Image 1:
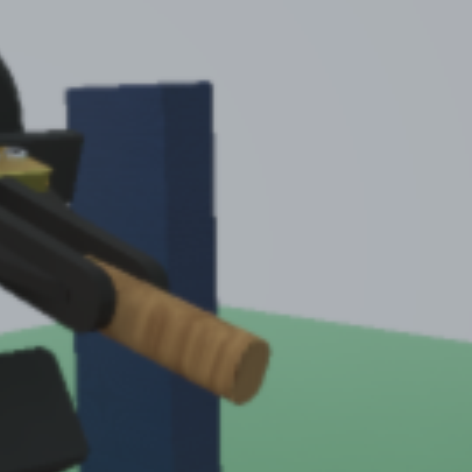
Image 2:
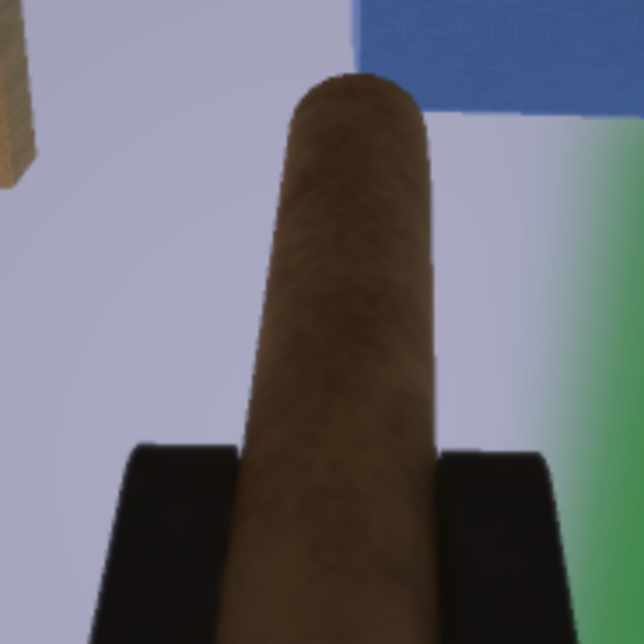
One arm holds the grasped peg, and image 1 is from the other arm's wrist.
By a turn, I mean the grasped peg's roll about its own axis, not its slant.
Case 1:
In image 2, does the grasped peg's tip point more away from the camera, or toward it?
Away
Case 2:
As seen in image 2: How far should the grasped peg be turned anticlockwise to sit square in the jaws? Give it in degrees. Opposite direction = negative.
-8
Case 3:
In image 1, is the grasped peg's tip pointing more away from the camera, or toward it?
Toward
